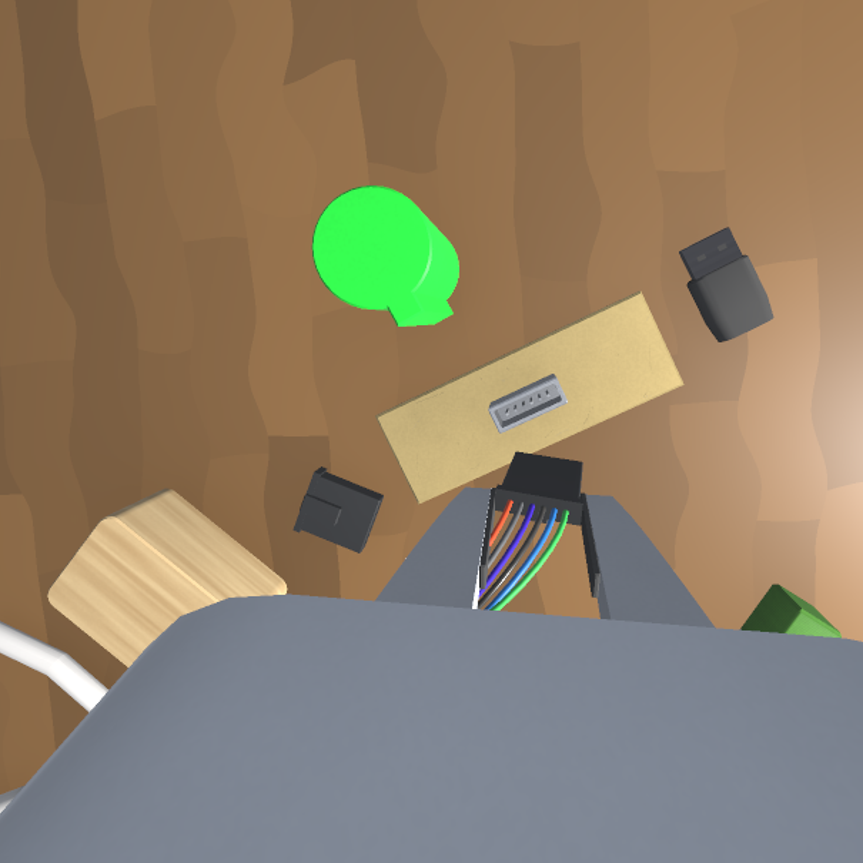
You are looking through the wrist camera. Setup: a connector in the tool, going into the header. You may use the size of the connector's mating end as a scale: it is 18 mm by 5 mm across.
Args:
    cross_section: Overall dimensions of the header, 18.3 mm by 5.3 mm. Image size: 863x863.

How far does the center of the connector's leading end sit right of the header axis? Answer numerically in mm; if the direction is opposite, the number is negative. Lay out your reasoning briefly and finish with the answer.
Leading end at (548, 464), header at (527, 405)
Gap along the axis ≈ 4.5 mm
Pushed straight in, it lands at (547, 459)
Its miss has a component of 19.7 px right
Scale that way ≈ 3.67 px/mm
Offset = 19.7 / 3.67 = 5.4 mm
Answer: 5.4
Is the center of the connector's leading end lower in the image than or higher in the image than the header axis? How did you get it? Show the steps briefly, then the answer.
Leading end at (548, 464), header at (527, 405)
Gap along the axis ≈ 4.5 mm
Pushed straight in, it lands at (547, 459)
Its miss has a component of 53.6 px down in the image
Scale that way ≈ 3.6 px/mm
Offset = 53.6 / 3.6 = 14.9 mm
Answer: Lower
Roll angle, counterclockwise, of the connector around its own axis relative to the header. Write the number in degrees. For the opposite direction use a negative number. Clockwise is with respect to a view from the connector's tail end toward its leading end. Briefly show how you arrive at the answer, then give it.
Across its leading end, its midline runs from (514, 459) to (582, 470)
Matched to the header, that would run from (517, 475) to (579, 453)
So it's rolled about 31° clockwise
Answer: -31
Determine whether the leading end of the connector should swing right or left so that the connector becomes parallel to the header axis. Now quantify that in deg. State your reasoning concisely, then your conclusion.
Leading end at (548, 464)
20 mm back along its center line: (538, 503)
If it were straight, that would be at (553, 491)
The difference has a component of 14.3 px left
At about 4.47 px/mm, that's 14.3 / 4.47 = 3.2 mm
Its tail end leans asin(3.2 / 20) = 9° that way, so its leading end points right
Answer: 9° left
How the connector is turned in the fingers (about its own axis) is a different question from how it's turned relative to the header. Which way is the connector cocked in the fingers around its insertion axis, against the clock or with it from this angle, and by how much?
With the clock, 2°
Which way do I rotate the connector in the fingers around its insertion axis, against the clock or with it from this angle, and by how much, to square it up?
Against the clock, 2°
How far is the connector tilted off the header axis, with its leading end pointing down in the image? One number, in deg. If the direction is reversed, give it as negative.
-8
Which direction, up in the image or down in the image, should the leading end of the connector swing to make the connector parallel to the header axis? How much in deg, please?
8° down
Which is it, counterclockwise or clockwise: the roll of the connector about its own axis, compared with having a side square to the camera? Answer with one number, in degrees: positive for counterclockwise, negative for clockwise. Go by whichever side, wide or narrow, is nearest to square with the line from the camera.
7
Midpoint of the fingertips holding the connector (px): (537, 499)
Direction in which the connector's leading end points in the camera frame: [0.22, -0.22, 0.95]
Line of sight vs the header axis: 10°
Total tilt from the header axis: 13°
